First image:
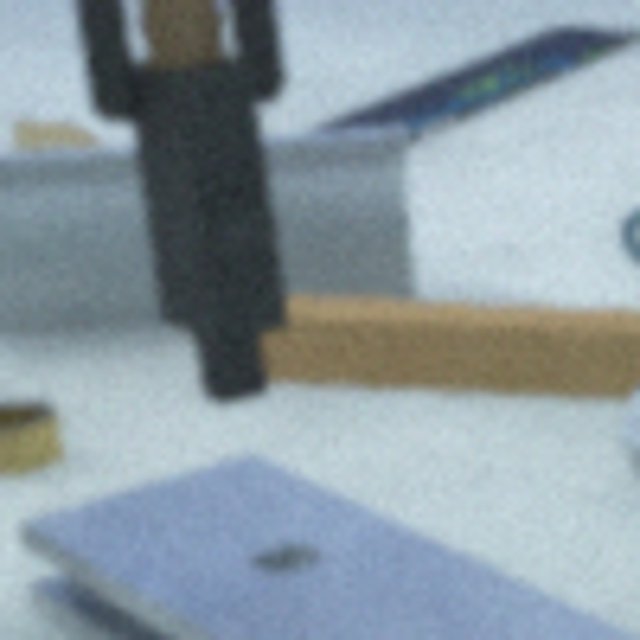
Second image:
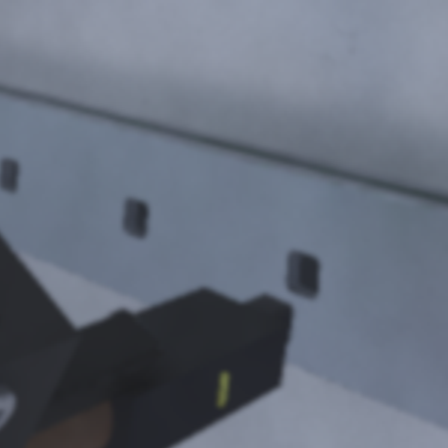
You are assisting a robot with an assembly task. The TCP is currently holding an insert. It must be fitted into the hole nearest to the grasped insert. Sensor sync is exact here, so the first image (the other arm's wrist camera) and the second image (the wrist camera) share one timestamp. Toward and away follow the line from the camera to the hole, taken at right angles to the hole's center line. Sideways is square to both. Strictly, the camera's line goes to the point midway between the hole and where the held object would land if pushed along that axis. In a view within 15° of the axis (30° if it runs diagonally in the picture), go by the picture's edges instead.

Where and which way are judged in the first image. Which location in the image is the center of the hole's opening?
[286, 558]
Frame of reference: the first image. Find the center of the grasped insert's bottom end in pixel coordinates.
[235, 395]
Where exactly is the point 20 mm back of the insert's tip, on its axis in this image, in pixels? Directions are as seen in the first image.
[210, 223]
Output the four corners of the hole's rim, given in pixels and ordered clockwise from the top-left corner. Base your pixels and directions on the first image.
[242, 559], [297, 541], [331, 558], [275, 576]
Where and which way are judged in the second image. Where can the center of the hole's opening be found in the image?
[302, 274]
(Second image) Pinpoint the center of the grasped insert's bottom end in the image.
[276, 318]
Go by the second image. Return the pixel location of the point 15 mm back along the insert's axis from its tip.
[211, 348]
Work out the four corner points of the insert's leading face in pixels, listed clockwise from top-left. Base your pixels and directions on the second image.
[262, 290], [296, 304], [290, 348], [256, 332]
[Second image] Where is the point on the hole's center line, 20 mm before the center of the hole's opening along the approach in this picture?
[220, 303]
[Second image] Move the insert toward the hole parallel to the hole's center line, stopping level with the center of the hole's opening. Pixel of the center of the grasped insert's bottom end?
[344, 291]
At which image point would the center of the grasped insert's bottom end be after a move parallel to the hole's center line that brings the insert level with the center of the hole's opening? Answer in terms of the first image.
[250, 536]
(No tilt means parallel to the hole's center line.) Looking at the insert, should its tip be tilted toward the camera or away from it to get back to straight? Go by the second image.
toward
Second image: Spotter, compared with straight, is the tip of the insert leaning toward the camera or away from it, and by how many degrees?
Away from the camera, 4°
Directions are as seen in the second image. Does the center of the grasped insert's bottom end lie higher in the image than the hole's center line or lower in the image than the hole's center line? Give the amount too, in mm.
4.7 mm lower
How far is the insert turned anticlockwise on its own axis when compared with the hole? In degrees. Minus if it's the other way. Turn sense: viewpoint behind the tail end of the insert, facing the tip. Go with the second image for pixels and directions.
-5
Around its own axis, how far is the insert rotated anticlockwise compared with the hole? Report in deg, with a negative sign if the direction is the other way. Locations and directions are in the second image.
-5
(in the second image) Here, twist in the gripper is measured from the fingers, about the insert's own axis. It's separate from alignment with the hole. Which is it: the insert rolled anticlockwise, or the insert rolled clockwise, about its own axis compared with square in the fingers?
Anticlockwise
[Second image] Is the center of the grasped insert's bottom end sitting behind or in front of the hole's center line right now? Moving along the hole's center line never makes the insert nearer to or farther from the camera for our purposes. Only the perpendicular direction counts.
In front
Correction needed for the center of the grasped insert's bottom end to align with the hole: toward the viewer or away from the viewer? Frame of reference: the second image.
Away
